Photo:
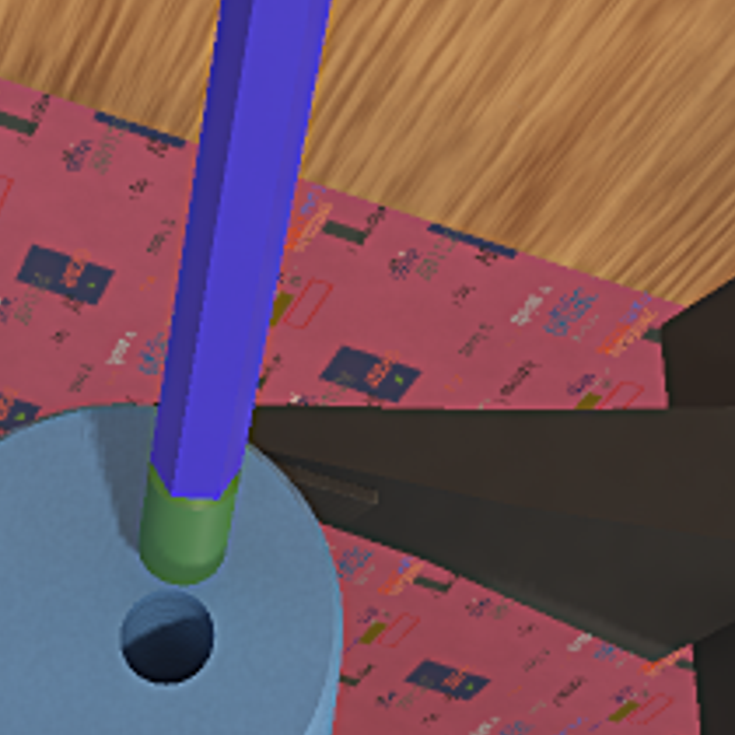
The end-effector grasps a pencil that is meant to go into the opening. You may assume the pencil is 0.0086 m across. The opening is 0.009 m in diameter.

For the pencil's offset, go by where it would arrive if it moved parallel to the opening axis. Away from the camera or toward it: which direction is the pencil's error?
Away from the camera.
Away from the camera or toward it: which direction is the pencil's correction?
Toward the camera.
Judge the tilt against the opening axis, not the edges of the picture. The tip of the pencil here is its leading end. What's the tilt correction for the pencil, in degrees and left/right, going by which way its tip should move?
6° right
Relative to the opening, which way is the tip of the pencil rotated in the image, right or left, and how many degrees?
Left, 6 degrees
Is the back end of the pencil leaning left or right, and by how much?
Right, 6°
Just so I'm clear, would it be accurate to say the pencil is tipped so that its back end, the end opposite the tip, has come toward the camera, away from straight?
No
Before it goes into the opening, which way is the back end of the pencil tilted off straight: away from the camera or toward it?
The back end is tilted 9° away from the camera.
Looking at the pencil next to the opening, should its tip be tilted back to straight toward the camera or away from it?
Its tip should be tilted back away from the camera.
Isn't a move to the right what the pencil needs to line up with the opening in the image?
No
